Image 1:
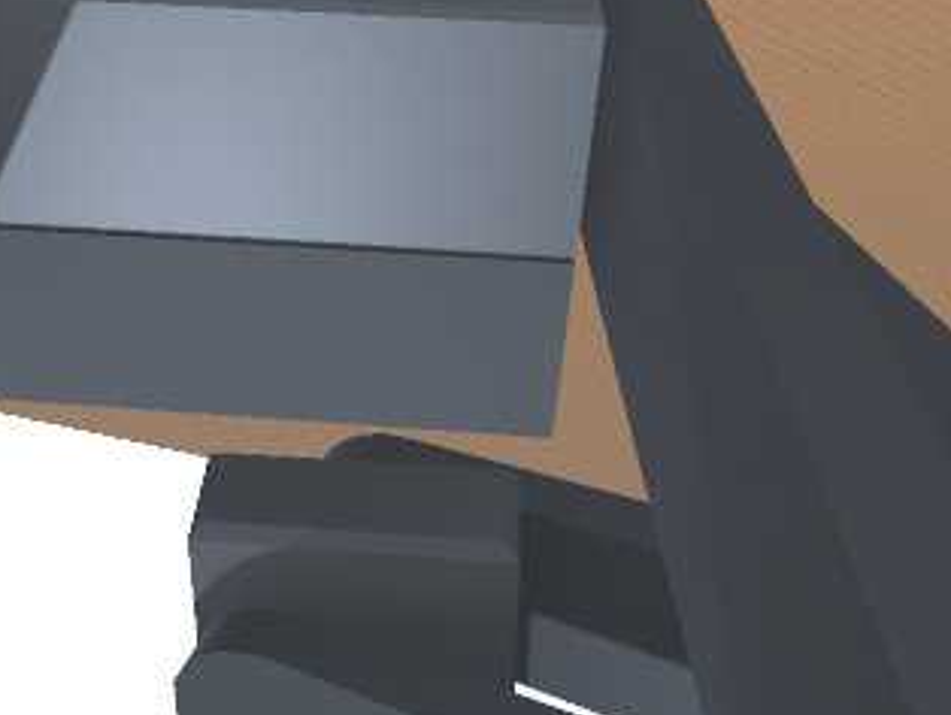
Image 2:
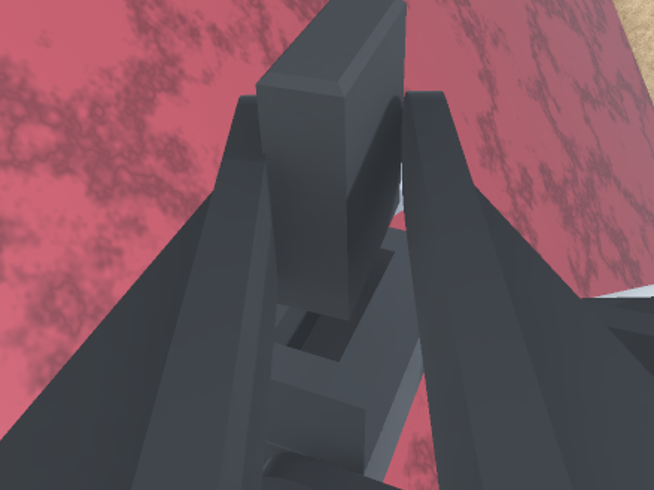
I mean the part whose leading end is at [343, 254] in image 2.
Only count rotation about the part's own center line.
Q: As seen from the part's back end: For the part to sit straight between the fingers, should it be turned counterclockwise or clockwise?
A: Counterclockwise

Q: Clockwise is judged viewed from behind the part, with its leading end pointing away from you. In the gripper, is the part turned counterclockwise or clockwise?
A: Clockwise
